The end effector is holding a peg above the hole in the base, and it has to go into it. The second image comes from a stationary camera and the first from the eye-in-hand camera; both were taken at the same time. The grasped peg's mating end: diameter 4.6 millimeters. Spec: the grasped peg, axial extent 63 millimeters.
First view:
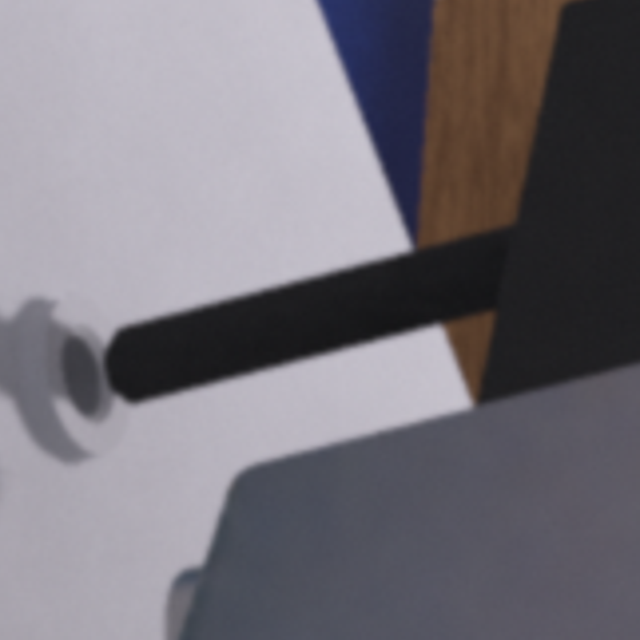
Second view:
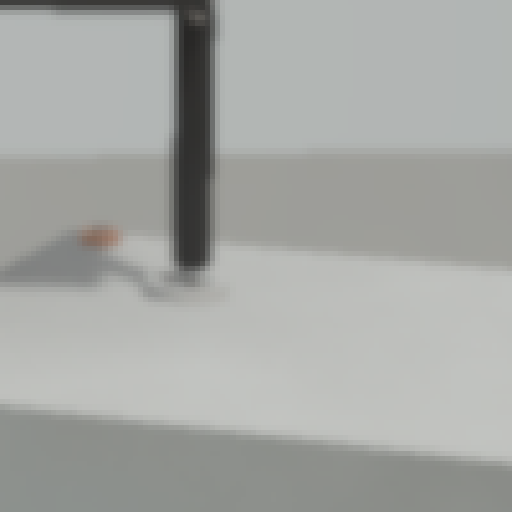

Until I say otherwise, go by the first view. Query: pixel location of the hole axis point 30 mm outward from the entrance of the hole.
(564, 220)

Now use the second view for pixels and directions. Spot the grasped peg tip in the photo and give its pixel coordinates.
(191, 268)

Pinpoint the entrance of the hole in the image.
(187, 279)

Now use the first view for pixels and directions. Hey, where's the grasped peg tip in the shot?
(115, 368)

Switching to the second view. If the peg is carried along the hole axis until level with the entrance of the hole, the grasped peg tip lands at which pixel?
(191, 280)

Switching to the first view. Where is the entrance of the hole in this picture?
(88, 373)

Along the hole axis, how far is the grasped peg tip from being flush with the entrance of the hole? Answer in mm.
1.4 mm

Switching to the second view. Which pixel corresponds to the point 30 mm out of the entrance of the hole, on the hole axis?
(192, 13)

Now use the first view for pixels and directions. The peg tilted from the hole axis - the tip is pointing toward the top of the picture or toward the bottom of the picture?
Up

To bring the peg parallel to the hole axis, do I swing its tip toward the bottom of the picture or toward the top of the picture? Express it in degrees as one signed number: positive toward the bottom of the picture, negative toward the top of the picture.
3

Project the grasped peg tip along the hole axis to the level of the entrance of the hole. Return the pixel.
(94, 375)

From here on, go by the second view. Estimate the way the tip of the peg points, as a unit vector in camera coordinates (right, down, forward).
[0.01, 0.98, 0.22]

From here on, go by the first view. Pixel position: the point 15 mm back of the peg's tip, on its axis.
(357, 305)

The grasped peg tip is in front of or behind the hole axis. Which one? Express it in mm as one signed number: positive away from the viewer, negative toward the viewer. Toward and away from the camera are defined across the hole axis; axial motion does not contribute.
0.6

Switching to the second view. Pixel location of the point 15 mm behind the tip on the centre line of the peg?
(193, 137)
